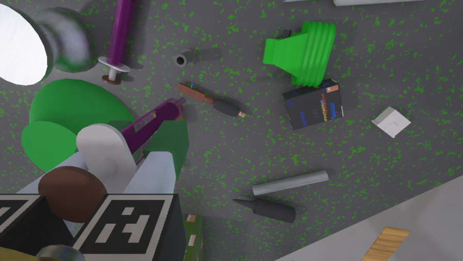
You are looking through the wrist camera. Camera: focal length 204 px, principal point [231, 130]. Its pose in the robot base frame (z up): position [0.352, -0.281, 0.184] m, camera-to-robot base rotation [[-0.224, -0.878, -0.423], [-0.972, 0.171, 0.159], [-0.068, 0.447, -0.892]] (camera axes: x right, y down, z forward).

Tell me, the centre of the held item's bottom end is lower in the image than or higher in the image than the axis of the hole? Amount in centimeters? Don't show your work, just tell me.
Lower, 2.40 cm
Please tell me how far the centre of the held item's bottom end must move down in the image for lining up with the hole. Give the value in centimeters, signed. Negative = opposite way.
-2.40
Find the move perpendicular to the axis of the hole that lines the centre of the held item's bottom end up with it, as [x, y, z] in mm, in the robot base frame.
[24.6, -0.1, 0.0]
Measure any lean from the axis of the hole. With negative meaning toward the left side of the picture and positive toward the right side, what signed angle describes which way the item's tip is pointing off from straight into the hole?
-3°
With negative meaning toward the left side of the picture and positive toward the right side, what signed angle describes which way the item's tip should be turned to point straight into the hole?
+3°
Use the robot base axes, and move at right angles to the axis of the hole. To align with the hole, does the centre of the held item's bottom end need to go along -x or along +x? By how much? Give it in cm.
+x, 2.46 cm
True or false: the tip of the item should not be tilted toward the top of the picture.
False
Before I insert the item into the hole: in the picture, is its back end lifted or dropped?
Lifted
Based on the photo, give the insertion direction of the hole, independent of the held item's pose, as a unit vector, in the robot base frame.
[0.00, 0.00, -1.00]
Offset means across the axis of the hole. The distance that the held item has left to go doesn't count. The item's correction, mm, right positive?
-5.4 mm
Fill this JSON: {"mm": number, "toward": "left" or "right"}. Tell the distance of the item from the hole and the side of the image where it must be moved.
{"mm": 5.4, "toward": "left"}
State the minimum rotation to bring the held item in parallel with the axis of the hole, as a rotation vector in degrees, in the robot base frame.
[-4, -5, 0]
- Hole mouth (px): [180, 60]
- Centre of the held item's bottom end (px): [183, 100]
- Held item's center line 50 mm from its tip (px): [158, 121]
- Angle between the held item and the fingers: 8°
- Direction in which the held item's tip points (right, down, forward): [0.02, -0.35, 0.94]
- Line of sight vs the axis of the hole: 19°
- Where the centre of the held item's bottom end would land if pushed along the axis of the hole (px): [190, 91]
